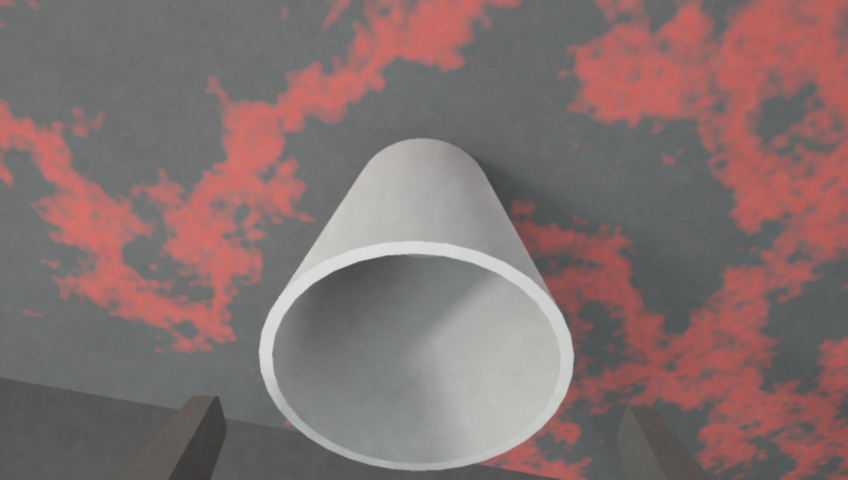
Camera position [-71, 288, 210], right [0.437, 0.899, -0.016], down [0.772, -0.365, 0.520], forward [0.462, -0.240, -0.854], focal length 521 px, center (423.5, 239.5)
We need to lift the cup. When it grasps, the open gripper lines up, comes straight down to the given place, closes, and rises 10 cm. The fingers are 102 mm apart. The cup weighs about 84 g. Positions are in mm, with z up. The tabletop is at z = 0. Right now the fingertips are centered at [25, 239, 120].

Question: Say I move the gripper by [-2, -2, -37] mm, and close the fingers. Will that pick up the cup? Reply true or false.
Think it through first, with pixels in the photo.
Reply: Open fingertips: [255, 316] and [578, 324]
Their height above the table: 83 mm
Way in: clear.
The fingers overlap it by 22 mm from their tips.
Width at the pads: 85 mm
Once gripped, the pads press on it head-on.
Weight: about 84 g
Center of mass: [420, 263], 2 mm horizontally from the middle of where it's gripped
The pads can hold that.
Answer: true

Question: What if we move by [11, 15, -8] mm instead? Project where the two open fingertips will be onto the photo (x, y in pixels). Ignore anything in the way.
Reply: [301, 397] and [677, 407]

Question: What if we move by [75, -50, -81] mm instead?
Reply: [293, 402] and [507, 408]
